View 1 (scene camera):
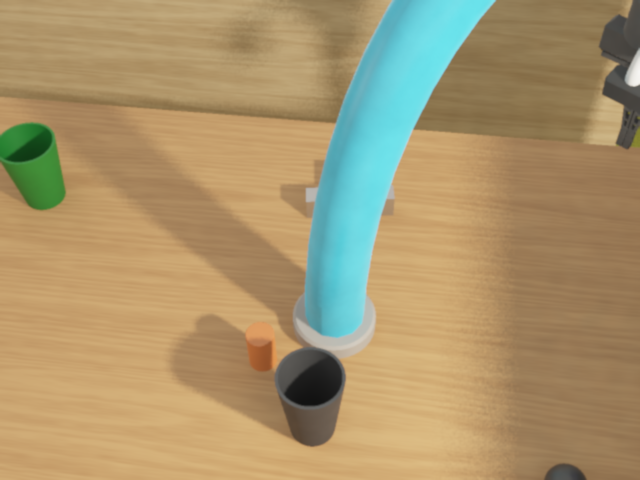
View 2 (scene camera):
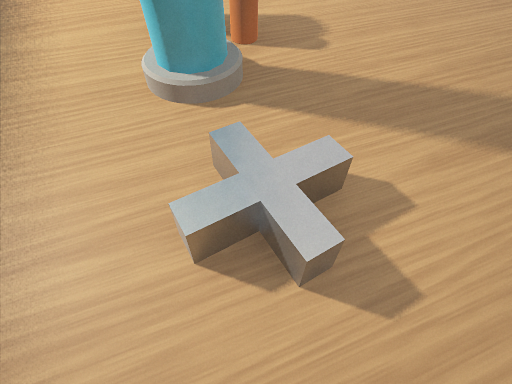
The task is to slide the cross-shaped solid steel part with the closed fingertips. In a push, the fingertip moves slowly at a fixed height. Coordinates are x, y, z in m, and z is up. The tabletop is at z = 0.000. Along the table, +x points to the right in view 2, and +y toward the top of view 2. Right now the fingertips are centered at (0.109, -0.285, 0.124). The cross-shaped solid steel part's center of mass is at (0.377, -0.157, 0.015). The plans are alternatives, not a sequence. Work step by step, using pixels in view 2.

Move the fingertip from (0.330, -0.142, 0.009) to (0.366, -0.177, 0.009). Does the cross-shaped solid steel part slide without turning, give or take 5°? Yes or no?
Center of mass: (266, 195)
Path: (190, 182) to (245, 230)
Looking along the push, its line passes 0.023 m right of the center of mass.
Pushing on the right turns it counterclockwise.
Answer: No

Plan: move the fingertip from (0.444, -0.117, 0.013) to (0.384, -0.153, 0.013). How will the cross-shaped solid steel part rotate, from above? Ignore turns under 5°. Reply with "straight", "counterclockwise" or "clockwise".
Center of mass: (266, 195)
Path: (363, 151) to (276, 192)
The line of the push goes through the center of mass.
That leaves almost no lever to turn it.
Answer: straight

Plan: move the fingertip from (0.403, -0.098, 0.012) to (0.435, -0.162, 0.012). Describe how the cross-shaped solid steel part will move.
Center of mass: (266, 195)
Path: (299, 134) to (364, 205)
Looking along the push, its line passes 0.049 m left of the center of mass.
Pushing on the left turns it clockwise.
Answer: It slides, and turns clockwise by about 40° (seen from above).
